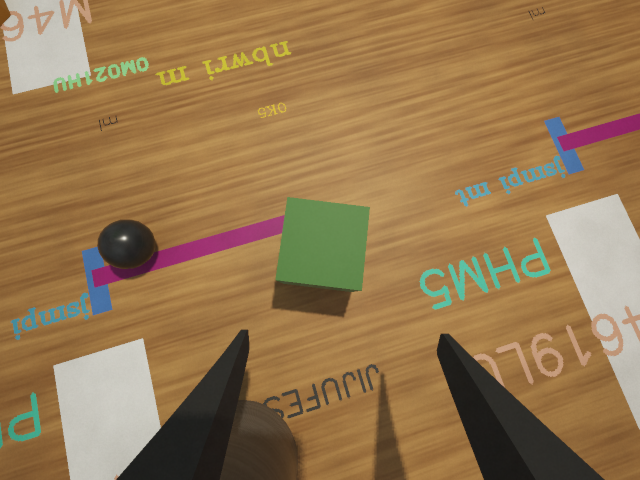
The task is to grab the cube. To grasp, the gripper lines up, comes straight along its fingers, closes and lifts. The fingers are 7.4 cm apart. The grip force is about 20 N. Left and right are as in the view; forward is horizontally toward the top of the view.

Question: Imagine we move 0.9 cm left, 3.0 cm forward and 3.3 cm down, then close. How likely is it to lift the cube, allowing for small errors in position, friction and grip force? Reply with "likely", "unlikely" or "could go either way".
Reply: could go either way

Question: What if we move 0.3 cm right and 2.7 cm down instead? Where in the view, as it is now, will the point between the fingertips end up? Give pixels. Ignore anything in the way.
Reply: [345, 332]

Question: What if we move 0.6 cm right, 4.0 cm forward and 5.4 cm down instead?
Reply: [344, 255]

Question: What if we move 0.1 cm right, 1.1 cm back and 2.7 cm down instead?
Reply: [340, 356]

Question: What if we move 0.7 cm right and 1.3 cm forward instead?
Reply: [360, 304]
